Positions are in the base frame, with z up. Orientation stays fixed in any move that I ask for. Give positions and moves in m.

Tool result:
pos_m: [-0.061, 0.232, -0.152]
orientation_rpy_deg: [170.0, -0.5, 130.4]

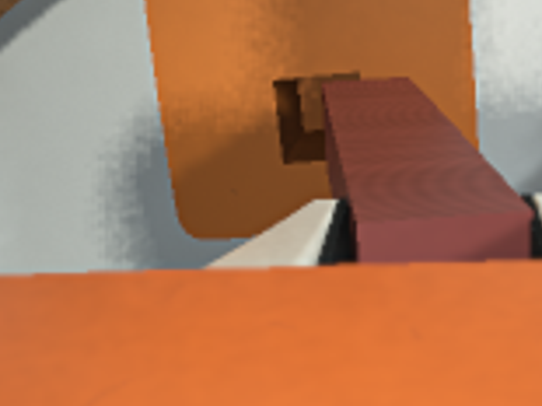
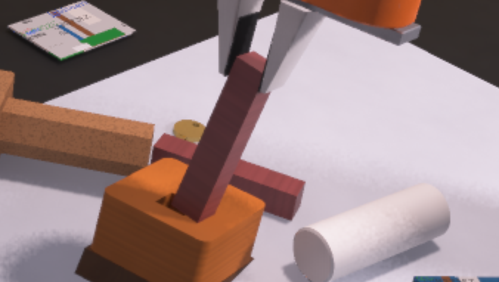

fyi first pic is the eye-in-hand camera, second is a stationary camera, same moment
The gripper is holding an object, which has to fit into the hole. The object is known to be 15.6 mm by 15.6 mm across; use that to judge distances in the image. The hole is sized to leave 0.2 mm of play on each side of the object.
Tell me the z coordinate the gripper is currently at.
-0.152 m
